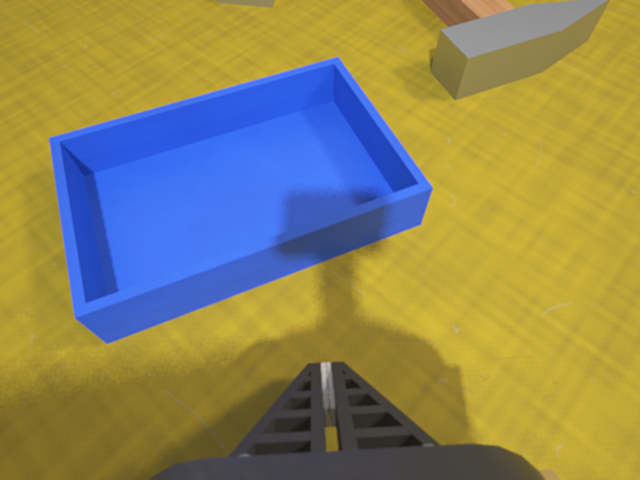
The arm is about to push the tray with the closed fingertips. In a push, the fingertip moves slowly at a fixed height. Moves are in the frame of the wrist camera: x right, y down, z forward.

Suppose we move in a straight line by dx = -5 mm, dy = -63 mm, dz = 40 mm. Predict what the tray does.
It slides, and turns counterclockwise by about 15° (seen from above).
